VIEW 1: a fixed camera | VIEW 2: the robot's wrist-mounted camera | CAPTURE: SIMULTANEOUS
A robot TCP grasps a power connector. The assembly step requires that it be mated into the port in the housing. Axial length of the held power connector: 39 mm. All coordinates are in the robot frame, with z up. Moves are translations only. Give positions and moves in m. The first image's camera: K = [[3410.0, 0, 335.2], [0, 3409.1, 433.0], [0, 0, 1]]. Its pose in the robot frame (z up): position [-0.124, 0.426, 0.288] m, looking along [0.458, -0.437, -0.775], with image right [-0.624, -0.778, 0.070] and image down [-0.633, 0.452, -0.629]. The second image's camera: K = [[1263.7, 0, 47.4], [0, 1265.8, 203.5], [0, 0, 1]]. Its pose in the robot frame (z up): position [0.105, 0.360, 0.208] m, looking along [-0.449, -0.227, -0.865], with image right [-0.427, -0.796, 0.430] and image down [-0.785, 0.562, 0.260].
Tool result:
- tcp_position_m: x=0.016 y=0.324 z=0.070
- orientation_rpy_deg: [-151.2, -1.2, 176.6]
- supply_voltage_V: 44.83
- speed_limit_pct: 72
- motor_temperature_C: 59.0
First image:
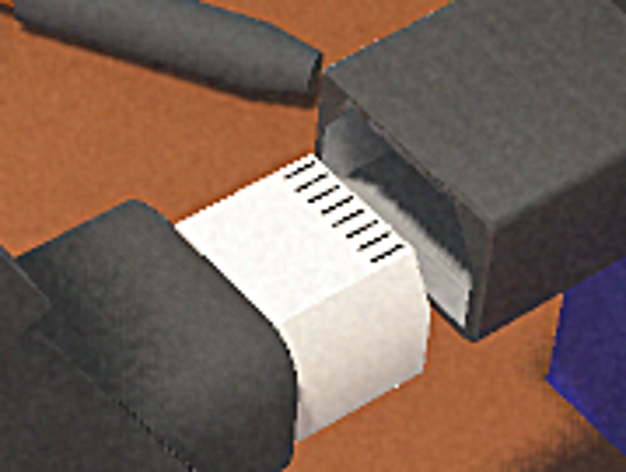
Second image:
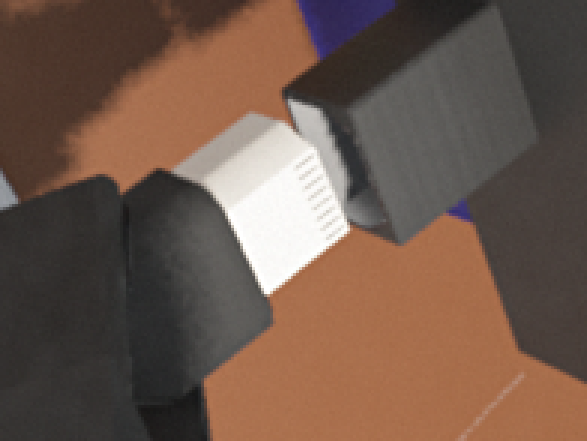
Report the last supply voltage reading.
44.83 V

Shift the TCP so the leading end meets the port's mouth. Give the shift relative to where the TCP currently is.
x=0.000 y=-0.004 z=0.003
